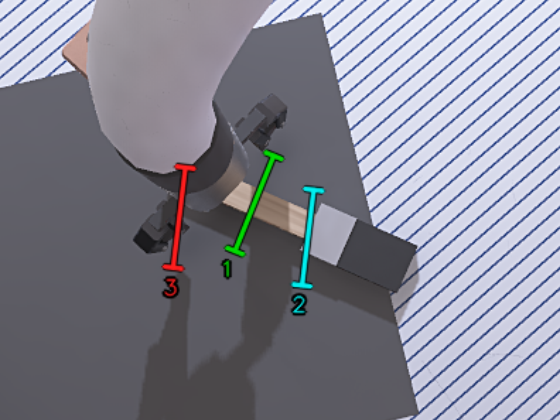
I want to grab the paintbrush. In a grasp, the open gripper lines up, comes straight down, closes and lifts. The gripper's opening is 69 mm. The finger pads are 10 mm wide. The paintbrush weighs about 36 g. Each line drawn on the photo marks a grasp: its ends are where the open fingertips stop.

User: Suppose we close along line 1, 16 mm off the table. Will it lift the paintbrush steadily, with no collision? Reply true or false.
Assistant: false
